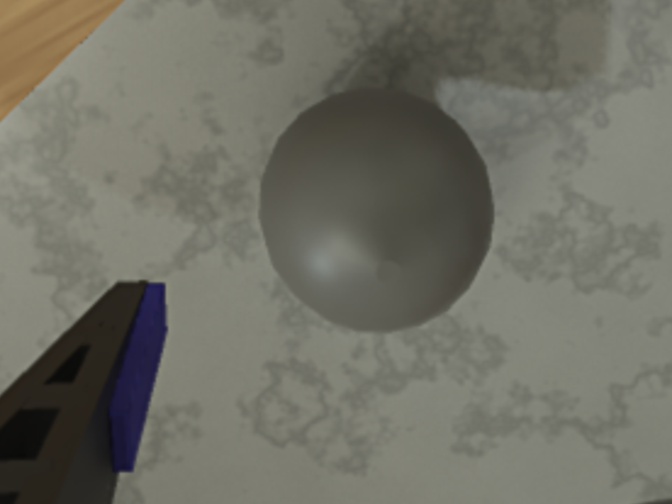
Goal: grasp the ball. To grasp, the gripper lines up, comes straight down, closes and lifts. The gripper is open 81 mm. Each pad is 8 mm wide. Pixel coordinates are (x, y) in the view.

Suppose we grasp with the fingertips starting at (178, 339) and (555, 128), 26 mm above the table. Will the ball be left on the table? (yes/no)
no
